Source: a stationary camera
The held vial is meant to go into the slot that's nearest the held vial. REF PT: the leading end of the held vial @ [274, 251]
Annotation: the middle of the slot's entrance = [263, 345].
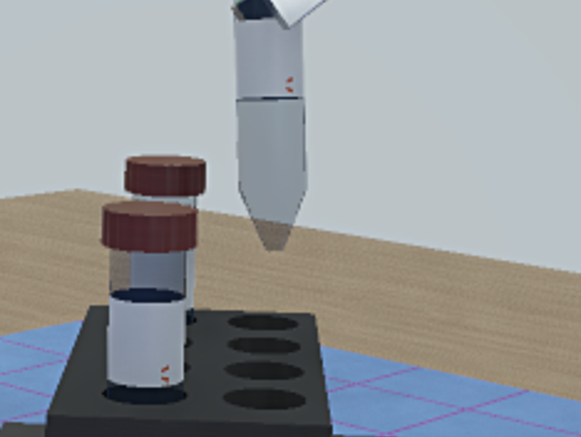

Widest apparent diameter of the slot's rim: 76 px
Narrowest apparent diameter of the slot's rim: 17 px
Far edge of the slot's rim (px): [263, 337]
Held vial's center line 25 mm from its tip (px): [272, 170]
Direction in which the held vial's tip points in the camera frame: [0.03, 1.00, 0.07]
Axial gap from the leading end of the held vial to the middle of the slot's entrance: 30 mm
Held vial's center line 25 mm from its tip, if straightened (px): [277, 171]
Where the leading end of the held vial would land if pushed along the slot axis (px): [270, 345]
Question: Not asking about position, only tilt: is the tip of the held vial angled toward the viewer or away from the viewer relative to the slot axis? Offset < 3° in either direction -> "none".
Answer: Toward
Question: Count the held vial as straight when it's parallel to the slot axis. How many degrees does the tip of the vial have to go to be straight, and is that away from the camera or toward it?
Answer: 8°, away from the camera
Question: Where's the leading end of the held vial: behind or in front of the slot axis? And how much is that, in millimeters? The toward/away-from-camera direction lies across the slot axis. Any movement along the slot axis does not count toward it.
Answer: Unclear from this view: somewhere between 6 mm in front and 9 mm behind. I'd look again from closer, or from another side.
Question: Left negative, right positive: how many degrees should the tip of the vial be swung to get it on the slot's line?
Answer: -4°
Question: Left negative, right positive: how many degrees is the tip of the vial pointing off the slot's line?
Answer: 4°
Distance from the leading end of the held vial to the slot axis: 2 mm
